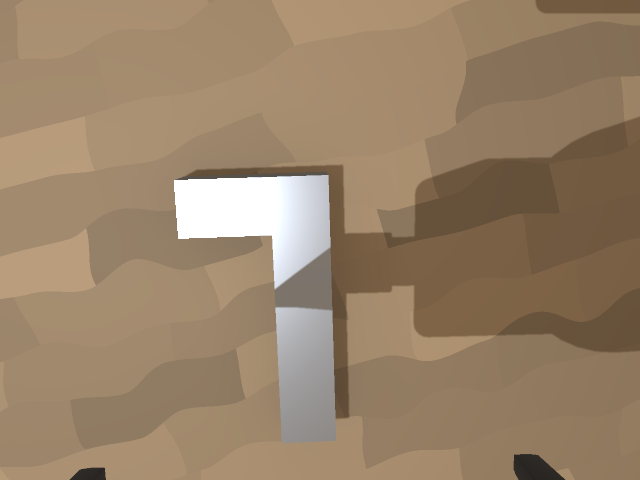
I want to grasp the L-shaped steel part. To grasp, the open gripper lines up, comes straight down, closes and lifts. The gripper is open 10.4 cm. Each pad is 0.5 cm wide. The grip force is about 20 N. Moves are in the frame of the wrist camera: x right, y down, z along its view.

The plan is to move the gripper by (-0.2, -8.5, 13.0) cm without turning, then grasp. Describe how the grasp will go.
A finger hits the L-shaped steel part on the way in.

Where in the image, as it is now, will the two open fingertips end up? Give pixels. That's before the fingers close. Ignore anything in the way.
(201, 186) and (419, 182)

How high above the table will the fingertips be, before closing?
0.2 cm

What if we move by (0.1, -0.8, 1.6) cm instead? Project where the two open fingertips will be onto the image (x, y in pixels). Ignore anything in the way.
(129, 422) and (497, 411)
